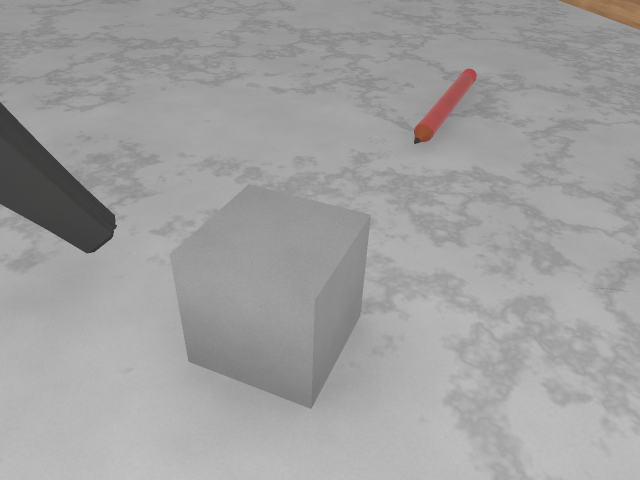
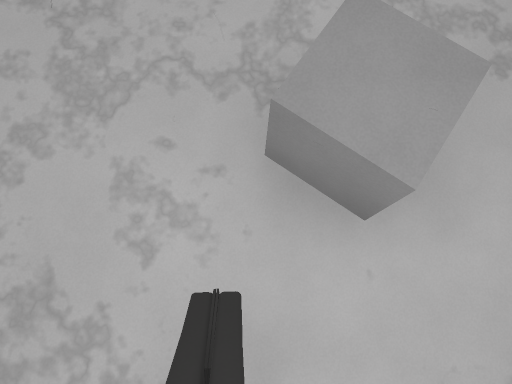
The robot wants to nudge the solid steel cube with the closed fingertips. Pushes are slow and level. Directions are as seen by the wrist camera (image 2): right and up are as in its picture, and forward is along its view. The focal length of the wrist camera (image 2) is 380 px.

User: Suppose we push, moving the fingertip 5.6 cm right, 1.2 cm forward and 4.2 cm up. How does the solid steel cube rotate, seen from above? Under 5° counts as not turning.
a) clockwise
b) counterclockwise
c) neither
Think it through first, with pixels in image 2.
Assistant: The push goes from (217, 306) to (386, 170).
In image 2, it goes mostly right.
The center of mass is at (360, 116). Projected to the push's height, it's at (356, 122).
The push's line passes below the center of mass.
Pushing right, below the center of mass, turns it counterclockwise.
Answer: b
